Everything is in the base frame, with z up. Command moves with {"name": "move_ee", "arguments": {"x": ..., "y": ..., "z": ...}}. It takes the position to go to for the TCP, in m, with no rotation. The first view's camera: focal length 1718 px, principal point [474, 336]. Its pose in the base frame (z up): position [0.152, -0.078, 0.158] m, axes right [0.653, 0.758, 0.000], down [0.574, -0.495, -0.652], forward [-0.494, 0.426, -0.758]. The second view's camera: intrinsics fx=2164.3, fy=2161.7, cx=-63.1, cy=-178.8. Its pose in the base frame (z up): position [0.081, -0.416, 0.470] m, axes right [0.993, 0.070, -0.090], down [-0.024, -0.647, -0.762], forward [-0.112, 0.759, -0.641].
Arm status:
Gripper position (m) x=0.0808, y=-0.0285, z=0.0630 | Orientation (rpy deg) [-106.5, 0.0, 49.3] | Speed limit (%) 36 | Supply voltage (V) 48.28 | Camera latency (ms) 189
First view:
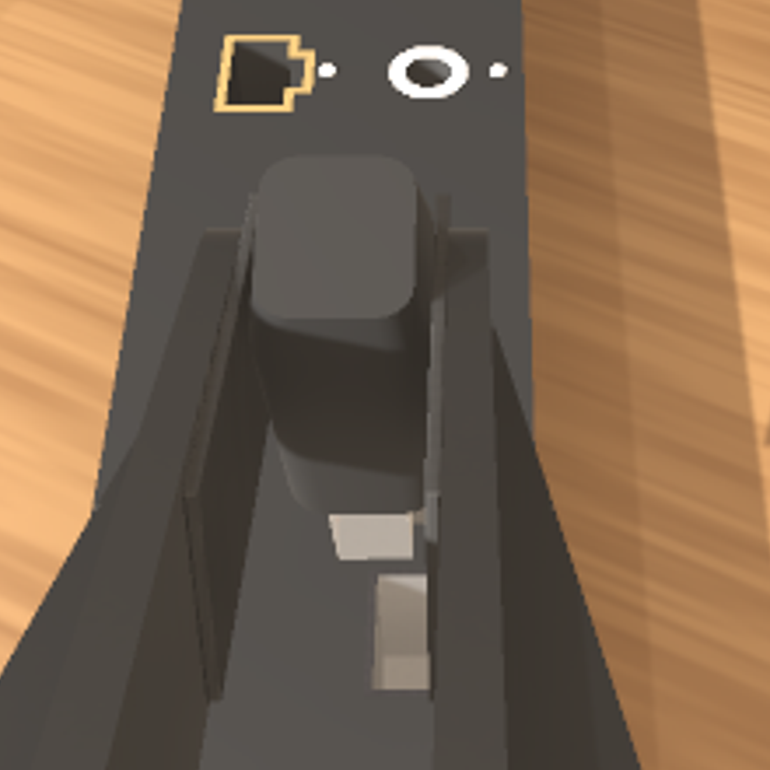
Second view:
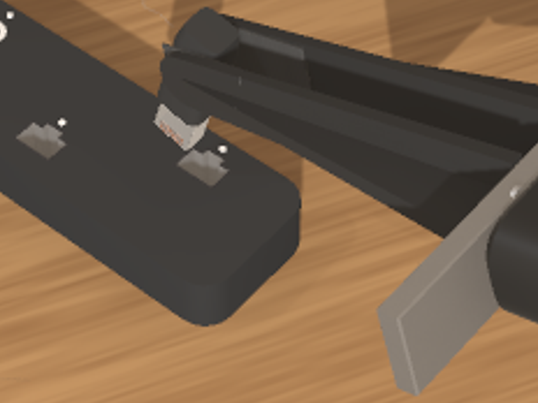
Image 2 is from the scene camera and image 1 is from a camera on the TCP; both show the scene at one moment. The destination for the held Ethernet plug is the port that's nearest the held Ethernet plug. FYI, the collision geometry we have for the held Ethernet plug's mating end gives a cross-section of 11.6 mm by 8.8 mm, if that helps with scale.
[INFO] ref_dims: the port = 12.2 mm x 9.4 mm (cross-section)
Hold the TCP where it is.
{"name": "move_ee", "arguments": {"x": 0.0808, "y": -0.0285, "z": 0.0630}}
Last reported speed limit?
36%
